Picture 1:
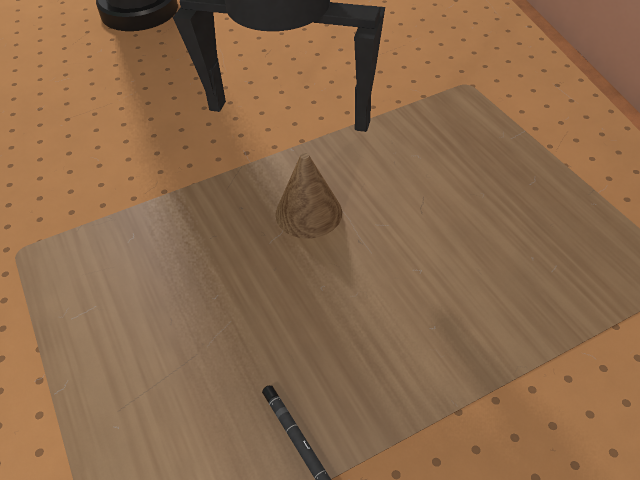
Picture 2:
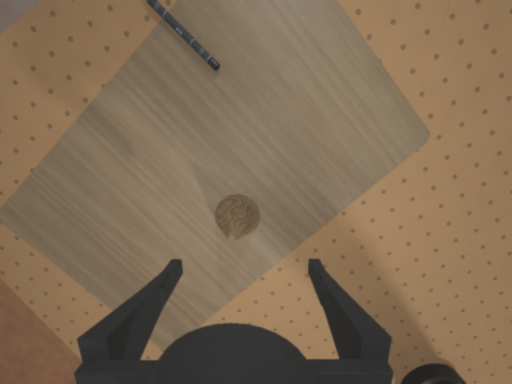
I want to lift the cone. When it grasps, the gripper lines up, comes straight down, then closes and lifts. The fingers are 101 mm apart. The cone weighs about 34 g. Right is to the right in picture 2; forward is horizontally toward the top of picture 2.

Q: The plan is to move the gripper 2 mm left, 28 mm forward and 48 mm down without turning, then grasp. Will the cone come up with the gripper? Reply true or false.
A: false

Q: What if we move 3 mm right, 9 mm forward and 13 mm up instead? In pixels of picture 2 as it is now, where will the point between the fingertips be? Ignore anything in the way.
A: (248, 264)

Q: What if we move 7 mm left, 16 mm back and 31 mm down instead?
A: (239, 262)
